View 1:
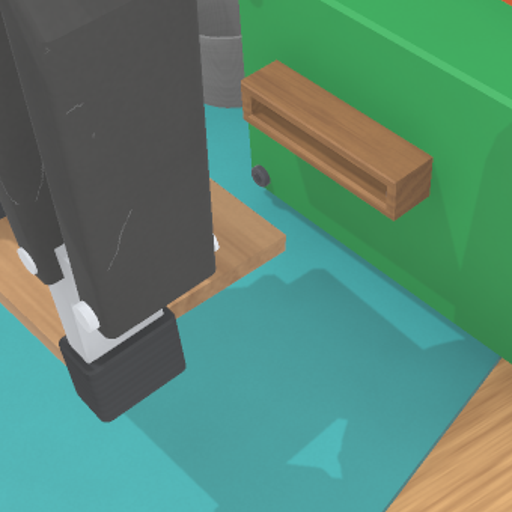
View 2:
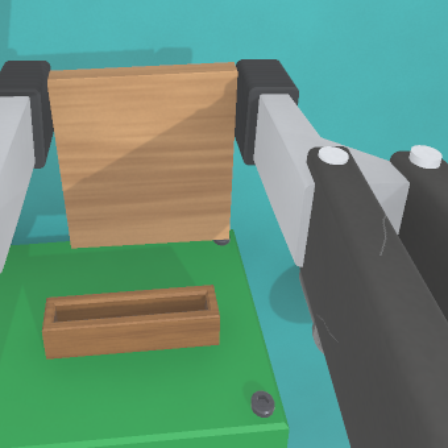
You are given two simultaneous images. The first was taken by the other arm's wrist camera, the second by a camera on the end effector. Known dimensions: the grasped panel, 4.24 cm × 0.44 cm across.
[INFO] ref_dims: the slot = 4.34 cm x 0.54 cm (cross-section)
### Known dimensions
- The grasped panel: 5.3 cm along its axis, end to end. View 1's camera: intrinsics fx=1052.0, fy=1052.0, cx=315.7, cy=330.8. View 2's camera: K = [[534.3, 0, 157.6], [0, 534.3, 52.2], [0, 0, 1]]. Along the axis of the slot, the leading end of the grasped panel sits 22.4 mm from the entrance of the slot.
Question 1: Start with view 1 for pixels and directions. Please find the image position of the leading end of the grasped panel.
(219, 192)

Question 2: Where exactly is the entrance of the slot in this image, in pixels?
(313, 149)

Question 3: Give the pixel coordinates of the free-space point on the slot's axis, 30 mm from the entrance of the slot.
(210, 214)

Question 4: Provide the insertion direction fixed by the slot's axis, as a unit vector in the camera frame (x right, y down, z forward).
[0.72, -0.54, 0.44]

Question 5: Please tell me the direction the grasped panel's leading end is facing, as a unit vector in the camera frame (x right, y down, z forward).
[0.71, -0.50, 0.49]

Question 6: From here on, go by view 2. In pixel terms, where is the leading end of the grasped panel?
(150, 237)

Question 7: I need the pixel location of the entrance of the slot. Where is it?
(131, 306)

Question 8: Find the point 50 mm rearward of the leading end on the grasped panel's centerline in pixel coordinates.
(143, 81)

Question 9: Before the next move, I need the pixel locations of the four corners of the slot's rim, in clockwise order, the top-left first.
(55, 304), (205, 292), (208, 308), (53, 320)

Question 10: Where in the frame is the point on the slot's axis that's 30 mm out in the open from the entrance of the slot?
(125, 224)

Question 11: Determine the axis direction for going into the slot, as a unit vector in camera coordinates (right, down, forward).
[0.02, 0.91, 0.42]

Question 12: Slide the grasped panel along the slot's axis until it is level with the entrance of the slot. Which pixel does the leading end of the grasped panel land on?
(152, 297)

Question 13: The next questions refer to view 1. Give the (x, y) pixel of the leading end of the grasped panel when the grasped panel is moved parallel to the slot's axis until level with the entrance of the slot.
(294, 145)

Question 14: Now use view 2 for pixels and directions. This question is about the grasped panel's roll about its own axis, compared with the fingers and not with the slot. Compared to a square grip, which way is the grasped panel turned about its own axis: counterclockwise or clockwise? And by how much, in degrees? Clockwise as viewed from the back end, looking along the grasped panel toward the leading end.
0 degrees

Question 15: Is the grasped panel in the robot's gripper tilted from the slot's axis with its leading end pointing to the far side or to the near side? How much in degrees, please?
far side, 4 degrees

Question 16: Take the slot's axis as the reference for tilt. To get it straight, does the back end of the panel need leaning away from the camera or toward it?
Away from the camera

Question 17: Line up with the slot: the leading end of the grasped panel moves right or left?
left

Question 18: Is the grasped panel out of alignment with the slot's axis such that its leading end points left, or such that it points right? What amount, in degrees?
0 degrees

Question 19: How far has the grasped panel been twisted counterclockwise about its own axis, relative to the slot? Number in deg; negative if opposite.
-1

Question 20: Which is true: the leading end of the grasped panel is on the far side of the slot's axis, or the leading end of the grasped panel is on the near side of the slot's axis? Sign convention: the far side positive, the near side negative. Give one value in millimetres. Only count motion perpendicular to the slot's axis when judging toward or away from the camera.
+2.5

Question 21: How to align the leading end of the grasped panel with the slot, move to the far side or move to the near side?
near side

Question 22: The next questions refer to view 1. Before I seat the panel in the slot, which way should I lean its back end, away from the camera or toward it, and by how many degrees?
Away from the camera, by 3 degrees.

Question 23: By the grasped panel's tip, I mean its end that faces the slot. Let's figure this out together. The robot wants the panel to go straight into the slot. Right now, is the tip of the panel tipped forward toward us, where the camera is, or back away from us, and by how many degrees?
Back away from us, 3 degrees.

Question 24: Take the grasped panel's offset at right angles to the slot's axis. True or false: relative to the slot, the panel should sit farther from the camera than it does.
False
